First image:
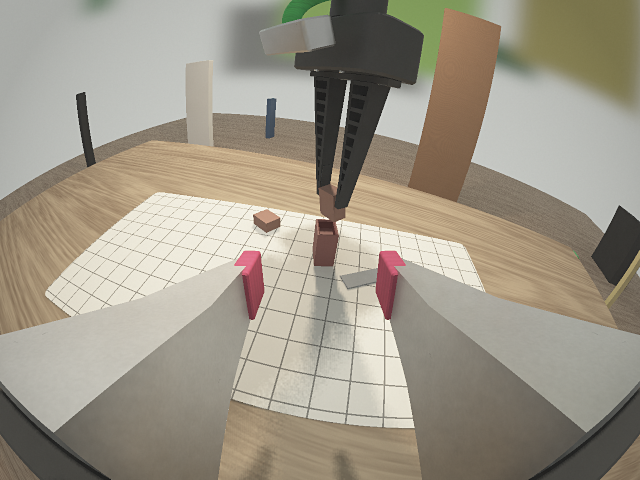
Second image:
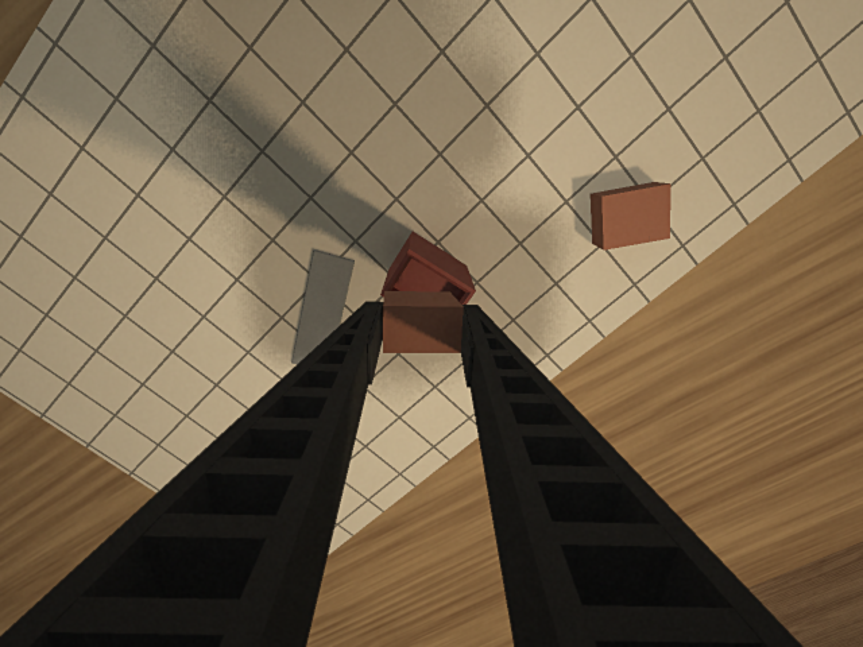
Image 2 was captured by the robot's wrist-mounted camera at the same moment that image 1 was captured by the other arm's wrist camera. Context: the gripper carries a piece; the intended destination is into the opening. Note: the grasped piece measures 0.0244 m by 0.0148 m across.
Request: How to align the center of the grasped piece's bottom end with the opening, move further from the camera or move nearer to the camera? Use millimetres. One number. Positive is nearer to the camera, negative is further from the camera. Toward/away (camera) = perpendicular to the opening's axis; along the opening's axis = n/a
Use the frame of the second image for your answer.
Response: +2
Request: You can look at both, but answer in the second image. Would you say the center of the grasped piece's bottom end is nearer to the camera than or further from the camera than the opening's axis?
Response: further
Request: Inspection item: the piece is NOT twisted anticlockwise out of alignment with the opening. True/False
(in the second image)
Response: False
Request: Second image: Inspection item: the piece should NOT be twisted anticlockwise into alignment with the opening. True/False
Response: True
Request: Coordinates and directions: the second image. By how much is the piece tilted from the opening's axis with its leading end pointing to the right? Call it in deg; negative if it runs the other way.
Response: -4
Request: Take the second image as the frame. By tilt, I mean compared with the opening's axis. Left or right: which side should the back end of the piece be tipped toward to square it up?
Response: Left
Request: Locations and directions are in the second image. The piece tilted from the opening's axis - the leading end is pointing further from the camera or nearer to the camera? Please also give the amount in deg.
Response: further, 9 degrees
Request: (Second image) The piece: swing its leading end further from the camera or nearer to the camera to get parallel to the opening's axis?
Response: nearer
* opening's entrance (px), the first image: [327, 226]
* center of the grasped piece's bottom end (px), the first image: [332, 215]
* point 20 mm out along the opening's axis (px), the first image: [329, 211]
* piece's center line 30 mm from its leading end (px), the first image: [331, 189]
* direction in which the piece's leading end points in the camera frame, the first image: [0.06, 0.80, 0.60]
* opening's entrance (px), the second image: [428, 293]
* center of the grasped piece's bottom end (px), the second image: [417, 311]
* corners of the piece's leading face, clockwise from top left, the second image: [384, 290], [450, 292], [448, 330], [384, 330]
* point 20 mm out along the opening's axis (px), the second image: [428, 309]
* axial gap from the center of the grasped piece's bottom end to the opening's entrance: 16 mm
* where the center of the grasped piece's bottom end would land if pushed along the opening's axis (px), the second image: [417, 297]
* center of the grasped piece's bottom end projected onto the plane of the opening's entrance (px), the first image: [330, 228]
